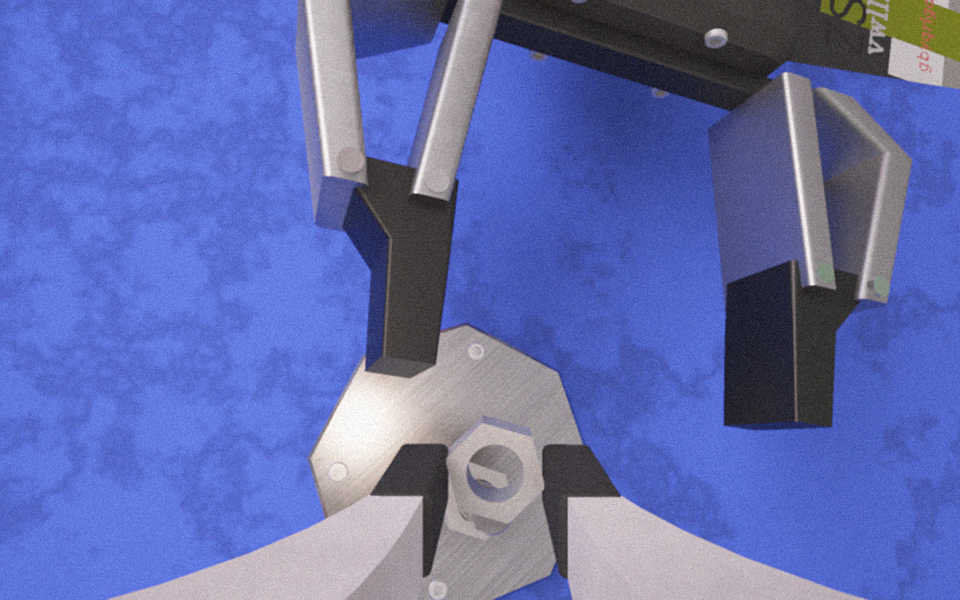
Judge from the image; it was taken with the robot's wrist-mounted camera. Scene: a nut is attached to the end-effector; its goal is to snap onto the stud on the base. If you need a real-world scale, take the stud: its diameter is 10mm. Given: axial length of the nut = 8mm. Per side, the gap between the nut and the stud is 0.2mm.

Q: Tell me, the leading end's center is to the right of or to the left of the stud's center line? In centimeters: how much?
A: Left, 0.29 cm
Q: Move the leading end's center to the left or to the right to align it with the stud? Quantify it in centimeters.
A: Right, 0.29 cm
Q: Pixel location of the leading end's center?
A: (495, 461)
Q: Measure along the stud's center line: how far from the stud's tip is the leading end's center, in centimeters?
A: Hard to tell from nearly end-on: about 0.40 to 2.00 cm. A look from the side would help.
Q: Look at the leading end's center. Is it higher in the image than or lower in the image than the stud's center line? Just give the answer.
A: Higher
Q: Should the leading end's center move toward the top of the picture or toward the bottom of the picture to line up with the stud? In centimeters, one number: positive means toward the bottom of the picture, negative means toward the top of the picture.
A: 1.17
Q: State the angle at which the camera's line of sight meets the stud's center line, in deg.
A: 14°
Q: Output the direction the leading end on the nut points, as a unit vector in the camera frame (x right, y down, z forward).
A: [0.02, 0.01, 1.00]
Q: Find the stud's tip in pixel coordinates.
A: (492, 511)
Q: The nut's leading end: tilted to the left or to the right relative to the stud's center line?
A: Right
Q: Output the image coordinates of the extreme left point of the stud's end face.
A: (470, 512)
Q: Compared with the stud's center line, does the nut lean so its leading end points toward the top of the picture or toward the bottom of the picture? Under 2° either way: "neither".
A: Up
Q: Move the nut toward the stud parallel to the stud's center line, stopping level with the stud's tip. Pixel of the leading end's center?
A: (479, 456)
